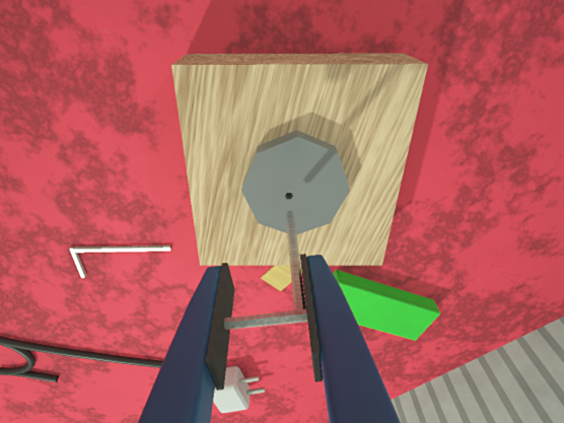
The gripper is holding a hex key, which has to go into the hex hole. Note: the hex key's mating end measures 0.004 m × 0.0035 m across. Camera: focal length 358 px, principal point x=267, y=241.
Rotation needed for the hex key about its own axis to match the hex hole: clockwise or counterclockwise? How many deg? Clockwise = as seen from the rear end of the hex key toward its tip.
Unclear from this view: probably between 25.0° clockwise and 10.0° counterclockwise. A closer look or another angle would help.

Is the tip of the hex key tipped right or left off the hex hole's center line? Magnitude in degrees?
0.3° left

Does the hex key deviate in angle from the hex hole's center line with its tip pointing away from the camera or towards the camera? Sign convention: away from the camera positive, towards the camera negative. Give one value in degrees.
2.7

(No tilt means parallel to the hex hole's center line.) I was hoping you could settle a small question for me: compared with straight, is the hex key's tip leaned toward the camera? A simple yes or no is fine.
No

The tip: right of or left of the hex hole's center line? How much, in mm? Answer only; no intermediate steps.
0.5 mm left

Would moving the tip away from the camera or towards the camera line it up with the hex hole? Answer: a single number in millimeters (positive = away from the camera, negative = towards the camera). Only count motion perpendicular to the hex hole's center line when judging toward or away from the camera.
-2.5

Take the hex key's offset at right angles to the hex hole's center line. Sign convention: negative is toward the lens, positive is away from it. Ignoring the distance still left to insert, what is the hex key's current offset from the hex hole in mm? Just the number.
2.5
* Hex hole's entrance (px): x=288, y=196
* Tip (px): x=289, y=213
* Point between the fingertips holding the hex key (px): x=266, y=271
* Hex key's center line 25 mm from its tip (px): x=292, y=240
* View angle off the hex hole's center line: 27.7°
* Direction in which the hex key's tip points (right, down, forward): [0.00, -0.53, 0.85]
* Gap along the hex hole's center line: 13.9 mm
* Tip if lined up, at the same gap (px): x=290, y=209
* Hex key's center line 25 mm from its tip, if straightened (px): x=292, y=242
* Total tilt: 2.7°
